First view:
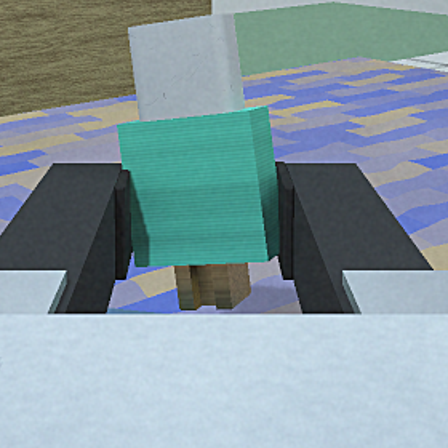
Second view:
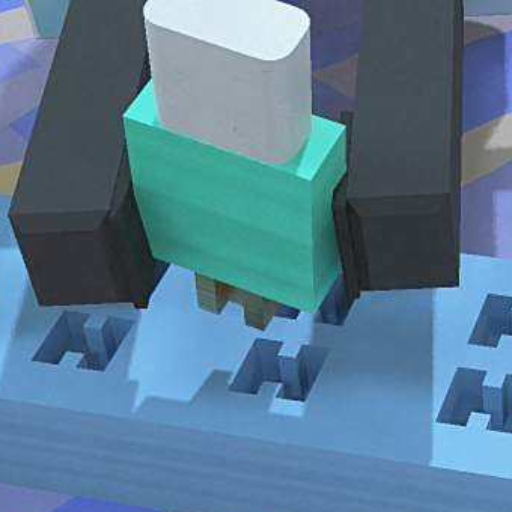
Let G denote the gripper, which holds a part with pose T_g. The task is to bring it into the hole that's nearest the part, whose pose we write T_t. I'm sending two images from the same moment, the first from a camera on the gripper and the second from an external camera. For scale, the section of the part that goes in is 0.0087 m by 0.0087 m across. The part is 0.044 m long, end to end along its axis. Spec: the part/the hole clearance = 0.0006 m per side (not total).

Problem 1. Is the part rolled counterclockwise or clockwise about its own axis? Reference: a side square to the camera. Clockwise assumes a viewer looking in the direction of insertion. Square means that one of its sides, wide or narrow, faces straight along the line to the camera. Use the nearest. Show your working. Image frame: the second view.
Across its tip, its midline runs from (216, 284) to (279, 306)
Square to the camera, that would run from (213, 298) to (282, 293)
So it's rolled about 30° clockwise
Final answer: clockwise

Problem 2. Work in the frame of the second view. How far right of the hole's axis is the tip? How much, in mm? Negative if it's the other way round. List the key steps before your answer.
Tip at (247, 295), hole at (279, 369)
Gap along the axis ≈ 9.6 mm
Pushed straight in, it lands at (258, 355)
Its miss has a component of 18.3 px left
Scale that way ≈ 8.18 px/mm
Offset = 18.3 / 8.18 = 2.2 mm
Final answer: -2.2

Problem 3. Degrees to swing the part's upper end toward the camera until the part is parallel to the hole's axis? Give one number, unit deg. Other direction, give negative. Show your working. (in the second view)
If it were straight, the part would be seen about 51° from end-on
It's seen about 39° from end-on
Its upper end leans 51 - 39 = 12° toward the camera, so its tip points away from the camera
Final answer: -12

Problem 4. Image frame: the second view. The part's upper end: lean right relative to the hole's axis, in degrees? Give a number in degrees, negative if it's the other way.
+4

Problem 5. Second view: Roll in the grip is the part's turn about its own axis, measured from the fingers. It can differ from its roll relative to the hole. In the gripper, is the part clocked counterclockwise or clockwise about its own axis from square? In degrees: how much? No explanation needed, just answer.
clockwise, 22°

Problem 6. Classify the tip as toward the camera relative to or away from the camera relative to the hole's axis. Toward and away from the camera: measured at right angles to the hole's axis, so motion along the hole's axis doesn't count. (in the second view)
away

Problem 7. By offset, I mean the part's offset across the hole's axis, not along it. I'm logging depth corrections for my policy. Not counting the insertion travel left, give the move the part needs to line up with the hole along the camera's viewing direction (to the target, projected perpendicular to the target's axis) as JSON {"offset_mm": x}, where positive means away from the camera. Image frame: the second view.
{"offset_mm": -3.2}

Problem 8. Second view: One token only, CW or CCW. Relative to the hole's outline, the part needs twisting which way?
CCW
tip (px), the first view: (216, 302)
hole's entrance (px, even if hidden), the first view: (199, 351)
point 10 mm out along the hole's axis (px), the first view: (197, 293)
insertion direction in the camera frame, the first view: [0.02, 0.98, 0.19]
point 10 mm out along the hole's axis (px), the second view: (269, 307)
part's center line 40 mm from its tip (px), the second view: (229, 46)
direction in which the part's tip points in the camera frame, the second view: [-0.07, 0.60, 0.79]
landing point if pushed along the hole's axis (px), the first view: (217, 359)

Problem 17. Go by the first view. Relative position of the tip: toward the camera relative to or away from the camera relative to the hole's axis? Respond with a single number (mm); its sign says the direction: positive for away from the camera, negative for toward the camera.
-2.7

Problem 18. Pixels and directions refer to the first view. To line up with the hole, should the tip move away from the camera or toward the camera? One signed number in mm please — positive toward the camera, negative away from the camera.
-2.7
